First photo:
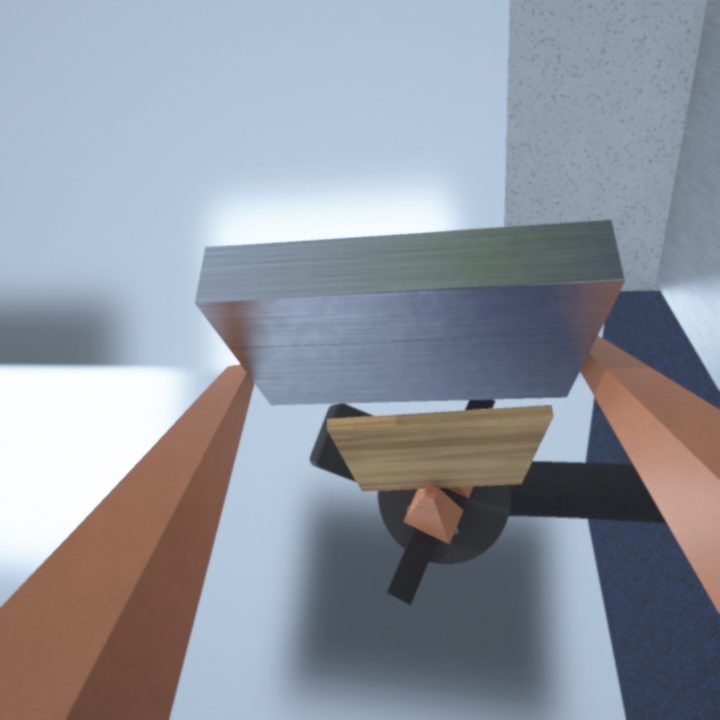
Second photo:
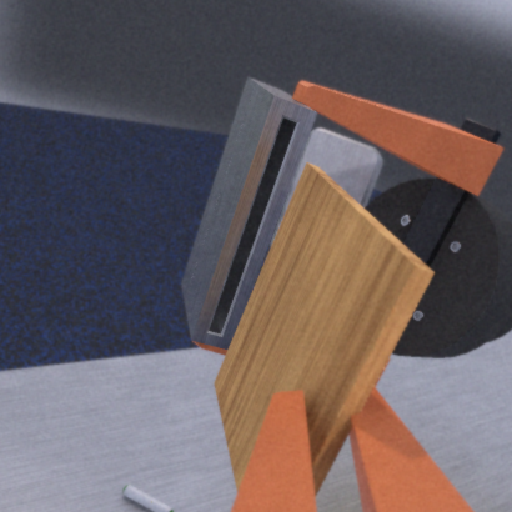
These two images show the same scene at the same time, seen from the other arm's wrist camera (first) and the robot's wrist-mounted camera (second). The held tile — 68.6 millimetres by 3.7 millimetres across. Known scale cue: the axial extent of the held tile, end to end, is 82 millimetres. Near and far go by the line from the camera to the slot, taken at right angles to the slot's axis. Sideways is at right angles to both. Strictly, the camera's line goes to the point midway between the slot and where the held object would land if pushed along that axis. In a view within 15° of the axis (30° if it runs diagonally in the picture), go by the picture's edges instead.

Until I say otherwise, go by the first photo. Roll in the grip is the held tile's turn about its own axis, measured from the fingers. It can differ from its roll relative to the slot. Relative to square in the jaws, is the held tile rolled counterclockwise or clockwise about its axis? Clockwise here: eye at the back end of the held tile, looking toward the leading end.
Clockwise
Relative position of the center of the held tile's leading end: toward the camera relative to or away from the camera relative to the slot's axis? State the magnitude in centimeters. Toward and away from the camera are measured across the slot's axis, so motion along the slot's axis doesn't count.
Toward, 0.25 cm
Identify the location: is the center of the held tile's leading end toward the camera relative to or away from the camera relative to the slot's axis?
Toward
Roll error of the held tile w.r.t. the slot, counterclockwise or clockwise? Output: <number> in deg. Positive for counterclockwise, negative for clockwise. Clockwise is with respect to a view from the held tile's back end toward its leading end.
-2
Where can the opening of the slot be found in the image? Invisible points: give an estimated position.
(413, 378)
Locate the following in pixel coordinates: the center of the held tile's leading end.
(437, 417)
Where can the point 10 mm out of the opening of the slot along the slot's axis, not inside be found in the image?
(415, 393)
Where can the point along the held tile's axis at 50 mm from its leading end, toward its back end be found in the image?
(439, 463)
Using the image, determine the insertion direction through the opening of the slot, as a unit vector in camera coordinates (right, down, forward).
[-0.14, -0.44, -0.89]
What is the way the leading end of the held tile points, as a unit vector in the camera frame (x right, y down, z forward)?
[-0.14, -0.44, -0.89]
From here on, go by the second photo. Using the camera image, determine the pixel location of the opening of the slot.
(250, 234)
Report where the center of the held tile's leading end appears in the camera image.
(263, 282)
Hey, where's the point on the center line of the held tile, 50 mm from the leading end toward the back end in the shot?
(299, 361)
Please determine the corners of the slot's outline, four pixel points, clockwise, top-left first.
(283, 118), (297, 123), (221, 334), (208, 331)
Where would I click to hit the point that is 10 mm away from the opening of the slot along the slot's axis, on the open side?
(255, 244)
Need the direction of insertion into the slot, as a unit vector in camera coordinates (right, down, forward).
[-0.18, -0.49, 0.85]
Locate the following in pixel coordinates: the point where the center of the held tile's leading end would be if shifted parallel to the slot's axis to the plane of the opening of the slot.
(250, 254)
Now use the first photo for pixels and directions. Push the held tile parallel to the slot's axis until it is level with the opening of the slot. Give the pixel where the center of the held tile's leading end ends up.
(436, 385)
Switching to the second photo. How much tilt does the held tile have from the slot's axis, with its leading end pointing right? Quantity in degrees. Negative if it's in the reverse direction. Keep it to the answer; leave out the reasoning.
0
